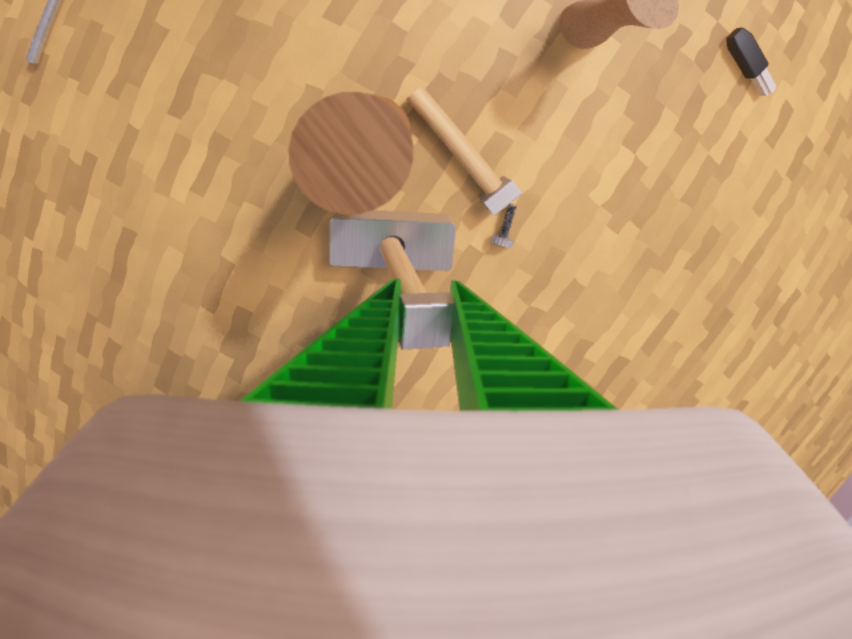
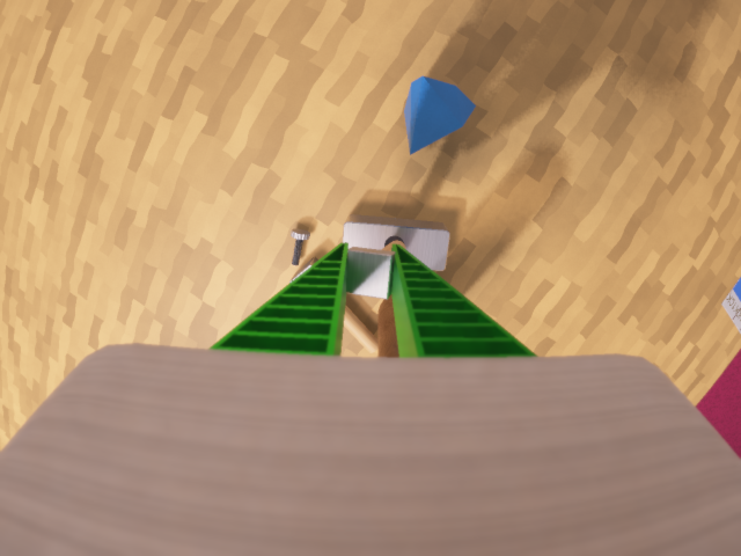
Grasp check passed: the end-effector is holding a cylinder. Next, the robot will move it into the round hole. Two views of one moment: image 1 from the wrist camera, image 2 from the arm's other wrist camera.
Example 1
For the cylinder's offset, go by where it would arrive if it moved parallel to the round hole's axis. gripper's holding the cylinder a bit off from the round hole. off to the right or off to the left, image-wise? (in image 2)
to the right

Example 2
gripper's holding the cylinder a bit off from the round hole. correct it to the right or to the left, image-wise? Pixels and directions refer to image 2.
to the left

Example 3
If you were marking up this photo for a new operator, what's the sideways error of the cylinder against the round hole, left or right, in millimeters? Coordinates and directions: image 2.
Right, 1.4 mm

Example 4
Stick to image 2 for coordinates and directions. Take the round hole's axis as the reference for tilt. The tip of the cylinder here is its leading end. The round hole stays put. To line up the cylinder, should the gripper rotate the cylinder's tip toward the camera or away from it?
Rotate the tip 8.2° toward the camera.

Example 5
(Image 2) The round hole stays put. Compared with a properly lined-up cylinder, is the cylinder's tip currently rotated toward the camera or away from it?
The tip is rotated 8.2° away from the camera.

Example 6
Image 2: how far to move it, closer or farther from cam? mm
closer, 1.1 mm

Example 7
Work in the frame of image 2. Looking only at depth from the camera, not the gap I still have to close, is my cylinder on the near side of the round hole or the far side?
It's on the far side.

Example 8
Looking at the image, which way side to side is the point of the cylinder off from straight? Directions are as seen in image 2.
Right
